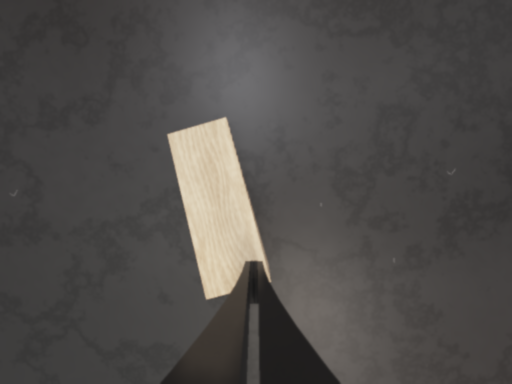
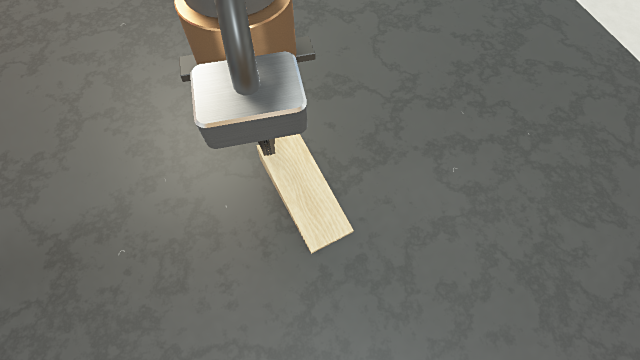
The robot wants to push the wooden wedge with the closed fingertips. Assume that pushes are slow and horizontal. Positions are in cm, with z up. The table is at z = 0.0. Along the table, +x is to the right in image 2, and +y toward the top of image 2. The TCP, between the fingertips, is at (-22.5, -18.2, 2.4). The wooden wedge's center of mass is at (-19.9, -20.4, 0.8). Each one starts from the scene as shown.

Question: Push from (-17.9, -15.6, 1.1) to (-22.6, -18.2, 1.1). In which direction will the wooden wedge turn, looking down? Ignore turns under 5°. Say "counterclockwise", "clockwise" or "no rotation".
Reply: counterclockwise

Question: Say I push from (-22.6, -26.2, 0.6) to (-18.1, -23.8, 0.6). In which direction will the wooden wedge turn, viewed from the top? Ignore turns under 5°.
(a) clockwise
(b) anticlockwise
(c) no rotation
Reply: b

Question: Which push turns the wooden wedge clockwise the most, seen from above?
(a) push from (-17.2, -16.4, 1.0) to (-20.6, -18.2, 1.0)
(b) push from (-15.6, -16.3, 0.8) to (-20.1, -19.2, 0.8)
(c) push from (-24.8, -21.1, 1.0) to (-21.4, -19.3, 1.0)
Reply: (c)
